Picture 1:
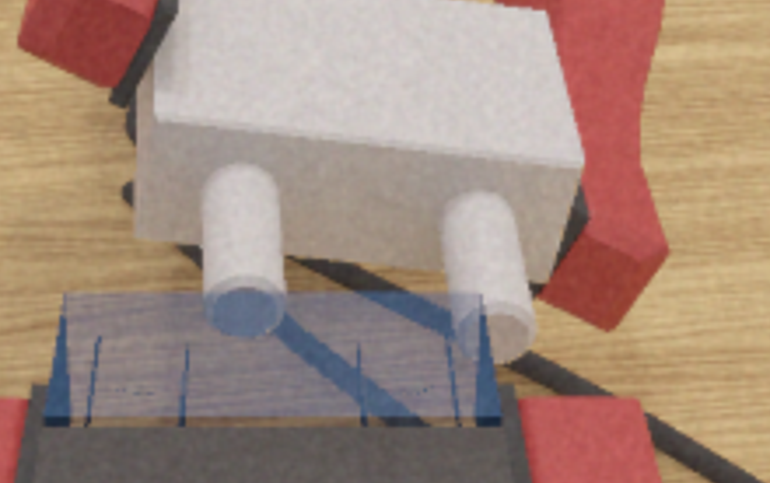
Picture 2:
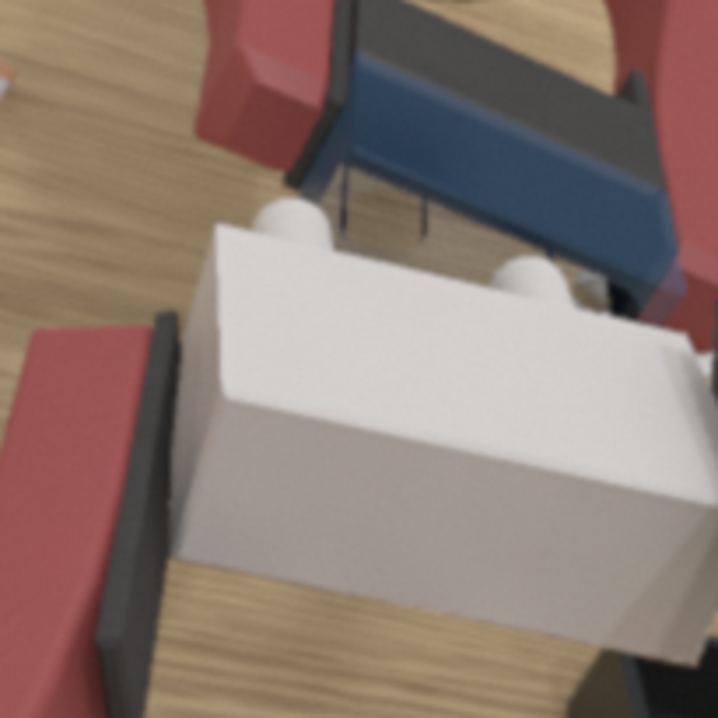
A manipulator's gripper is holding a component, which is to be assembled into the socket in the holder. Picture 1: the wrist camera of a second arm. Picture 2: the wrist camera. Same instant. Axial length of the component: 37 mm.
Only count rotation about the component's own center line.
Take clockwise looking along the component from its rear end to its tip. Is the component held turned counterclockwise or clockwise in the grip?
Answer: clockwise

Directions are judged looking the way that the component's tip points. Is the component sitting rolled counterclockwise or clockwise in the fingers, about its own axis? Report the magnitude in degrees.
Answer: 19° clockwise

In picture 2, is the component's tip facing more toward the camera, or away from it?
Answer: away
